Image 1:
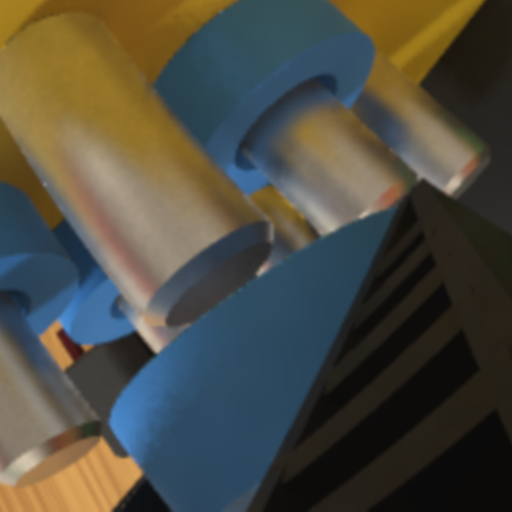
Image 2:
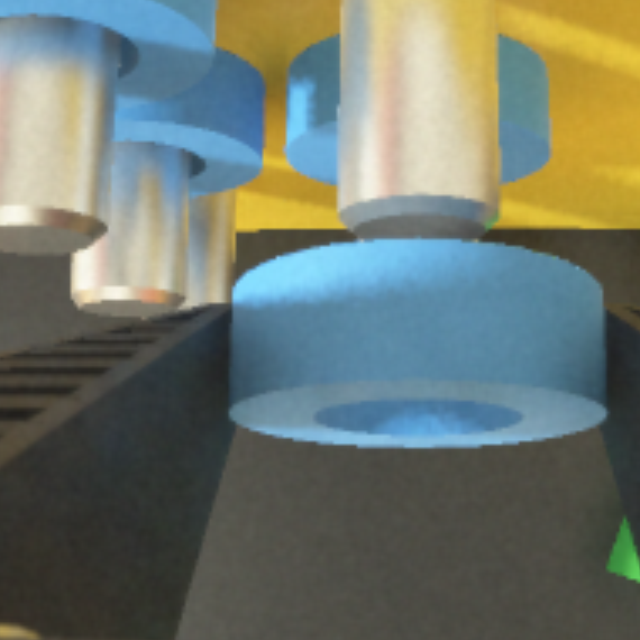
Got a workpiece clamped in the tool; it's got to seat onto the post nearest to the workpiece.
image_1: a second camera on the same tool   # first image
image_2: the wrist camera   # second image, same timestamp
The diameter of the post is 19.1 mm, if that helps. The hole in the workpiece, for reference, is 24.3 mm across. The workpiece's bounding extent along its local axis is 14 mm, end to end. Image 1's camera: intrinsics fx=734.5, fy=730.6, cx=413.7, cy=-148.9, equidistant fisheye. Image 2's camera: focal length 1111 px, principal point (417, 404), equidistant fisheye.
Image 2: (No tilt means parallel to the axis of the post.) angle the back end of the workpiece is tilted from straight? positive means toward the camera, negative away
+5°

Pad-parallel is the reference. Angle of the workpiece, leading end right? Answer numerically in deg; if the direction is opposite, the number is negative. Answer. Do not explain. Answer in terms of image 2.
0

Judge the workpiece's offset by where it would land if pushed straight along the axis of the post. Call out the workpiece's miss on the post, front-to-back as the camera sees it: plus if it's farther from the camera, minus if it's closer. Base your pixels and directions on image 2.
+2 mm

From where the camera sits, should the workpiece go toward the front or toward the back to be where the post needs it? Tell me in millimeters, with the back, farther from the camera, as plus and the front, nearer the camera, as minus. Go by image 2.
-2 mm

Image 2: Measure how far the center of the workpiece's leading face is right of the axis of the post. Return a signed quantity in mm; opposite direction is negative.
0

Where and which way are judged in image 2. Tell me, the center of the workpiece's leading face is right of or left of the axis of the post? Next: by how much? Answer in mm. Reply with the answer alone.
0 mm
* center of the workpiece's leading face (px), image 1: (274, 331)
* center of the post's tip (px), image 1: (220, 286)
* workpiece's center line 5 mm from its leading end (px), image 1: (303, 364)
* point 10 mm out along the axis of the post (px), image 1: (280, 351)
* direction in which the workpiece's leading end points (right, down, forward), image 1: [-0.68, -0.51, 0.53]
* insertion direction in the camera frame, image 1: [-0.72, -0.53, 0.45]
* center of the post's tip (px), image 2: (419, 231)
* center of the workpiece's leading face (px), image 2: (418, 298)
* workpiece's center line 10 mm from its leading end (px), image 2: (418, 381)
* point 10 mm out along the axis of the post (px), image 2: (420, 315)
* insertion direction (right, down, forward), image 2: [-0.01, -1.00, 0.09]
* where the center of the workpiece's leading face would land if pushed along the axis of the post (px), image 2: (417, 235)
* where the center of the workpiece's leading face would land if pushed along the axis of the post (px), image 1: (229, 283)
